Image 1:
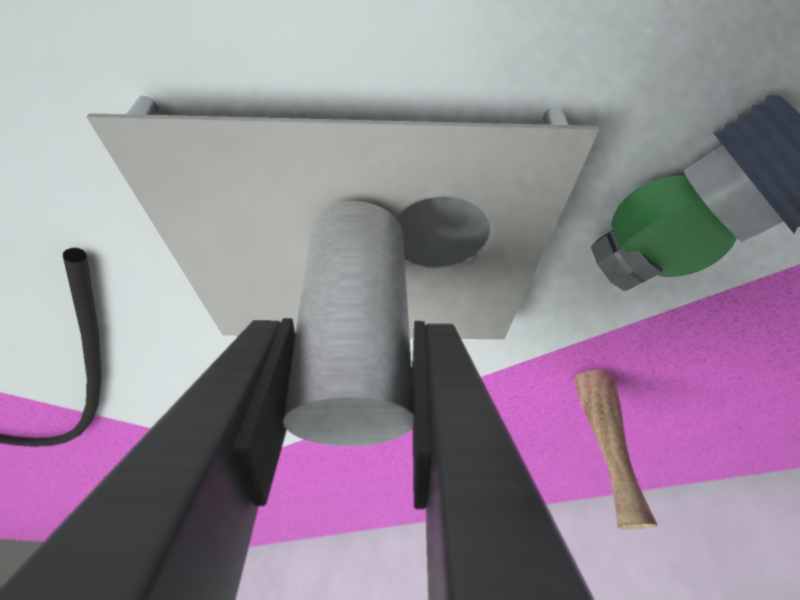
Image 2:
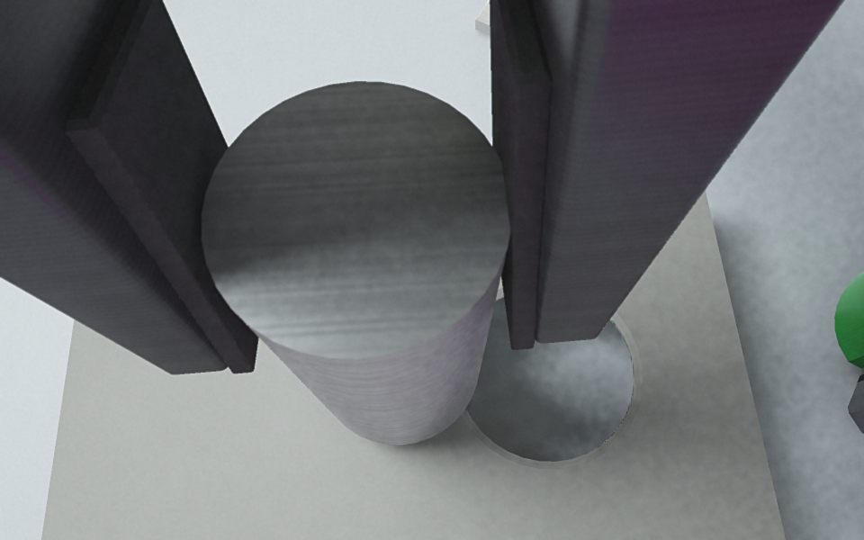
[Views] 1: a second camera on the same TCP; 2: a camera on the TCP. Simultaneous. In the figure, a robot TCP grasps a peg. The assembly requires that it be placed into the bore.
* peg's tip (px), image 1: x=356, y=238
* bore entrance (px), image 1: x=439, y=237
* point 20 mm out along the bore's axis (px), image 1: x=443, y=291
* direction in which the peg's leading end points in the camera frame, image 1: [-0.04, -0.79, 0.61]
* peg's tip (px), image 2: x=398, y=361
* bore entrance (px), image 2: x=545, y=369
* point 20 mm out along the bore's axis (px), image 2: x=561, y=339
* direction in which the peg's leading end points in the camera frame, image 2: [0.01, 0.38, 0.93]
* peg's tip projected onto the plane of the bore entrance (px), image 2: x=400, y=365
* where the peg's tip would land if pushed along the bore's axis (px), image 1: x=357, y=230

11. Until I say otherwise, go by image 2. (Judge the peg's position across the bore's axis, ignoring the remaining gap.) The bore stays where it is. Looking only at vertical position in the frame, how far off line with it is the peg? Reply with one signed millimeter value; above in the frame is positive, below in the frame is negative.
+0.9 mm

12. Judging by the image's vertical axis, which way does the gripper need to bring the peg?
Down

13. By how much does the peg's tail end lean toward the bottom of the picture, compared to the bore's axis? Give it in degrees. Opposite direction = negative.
-2

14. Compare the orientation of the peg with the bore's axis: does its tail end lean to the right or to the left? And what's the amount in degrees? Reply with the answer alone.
right, 2°

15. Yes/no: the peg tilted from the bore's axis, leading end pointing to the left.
yes

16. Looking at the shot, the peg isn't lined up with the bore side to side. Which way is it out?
Left

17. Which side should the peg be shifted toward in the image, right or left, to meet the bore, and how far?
Right, 24.4 mm

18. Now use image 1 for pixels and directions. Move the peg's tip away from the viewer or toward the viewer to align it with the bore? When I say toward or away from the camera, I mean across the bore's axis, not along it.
away
